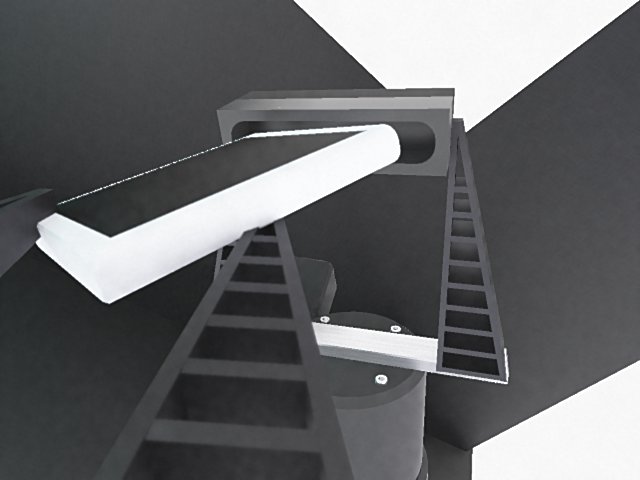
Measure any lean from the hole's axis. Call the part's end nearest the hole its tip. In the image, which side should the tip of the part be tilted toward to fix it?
Left

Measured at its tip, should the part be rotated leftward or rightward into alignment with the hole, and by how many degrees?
Leftward, 30°

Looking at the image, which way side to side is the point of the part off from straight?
Right

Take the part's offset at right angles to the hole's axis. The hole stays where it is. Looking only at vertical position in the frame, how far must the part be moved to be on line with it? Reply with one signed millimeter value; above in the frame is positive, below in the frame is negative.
-5 mm

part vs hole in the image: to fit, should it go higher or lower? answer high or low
low

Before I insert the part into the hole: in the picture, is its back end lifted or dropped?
Dropped

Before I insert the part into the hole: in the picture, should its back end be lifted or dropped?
Lifted

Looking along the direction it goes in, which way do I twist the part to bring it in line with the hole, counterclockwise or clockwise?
Twist it 12° clockwise.

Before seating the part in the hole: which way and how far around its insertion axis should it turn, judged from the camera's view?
clockwise 12°

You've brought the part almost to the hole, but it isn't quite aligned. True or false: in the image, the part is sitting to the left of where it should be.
False

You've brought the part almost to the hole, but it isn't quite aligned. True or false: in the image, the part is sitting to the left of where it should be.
False

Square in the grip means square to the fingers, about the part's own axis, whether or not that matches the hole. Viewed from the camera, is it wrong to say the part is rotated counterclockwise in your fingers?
No

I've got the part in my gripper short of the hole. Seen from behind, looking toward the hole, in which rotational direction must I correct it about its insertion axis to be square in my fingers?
Clockwise
